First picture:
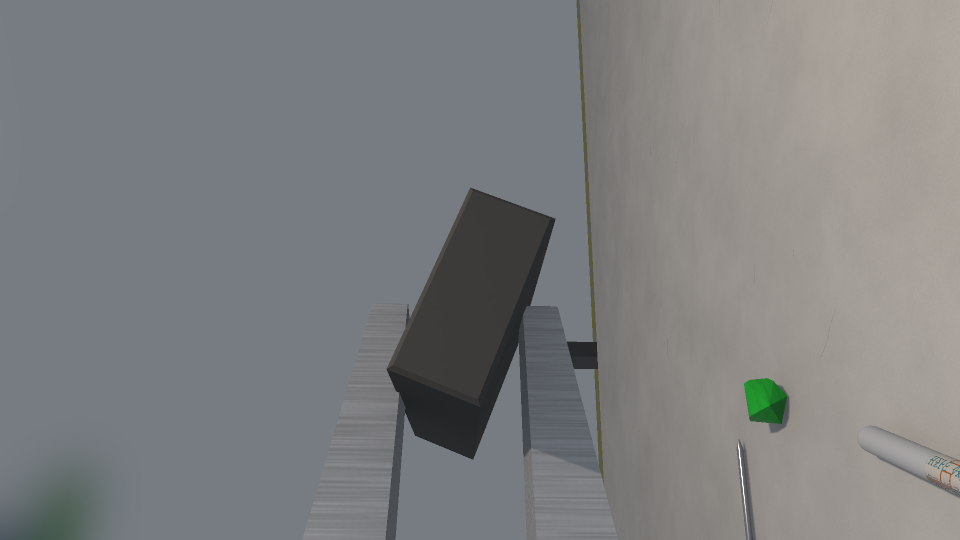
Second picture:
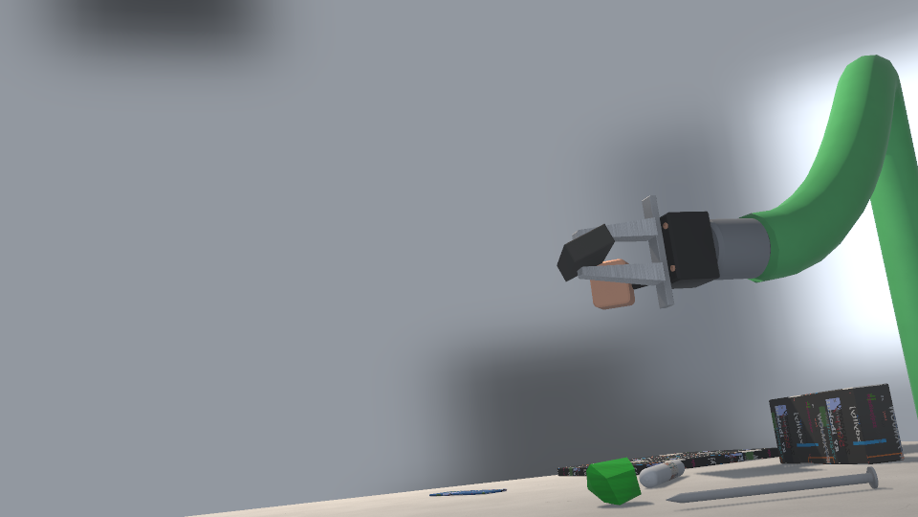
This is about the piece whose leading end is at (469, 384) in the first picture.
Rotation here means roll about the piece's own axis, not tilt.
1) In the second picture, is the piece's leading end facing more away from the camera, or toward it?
toward

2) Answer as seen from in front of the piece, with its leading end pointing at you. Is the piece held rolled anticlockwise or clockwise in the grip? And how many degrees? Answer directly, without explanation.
21 deg anticlockwise
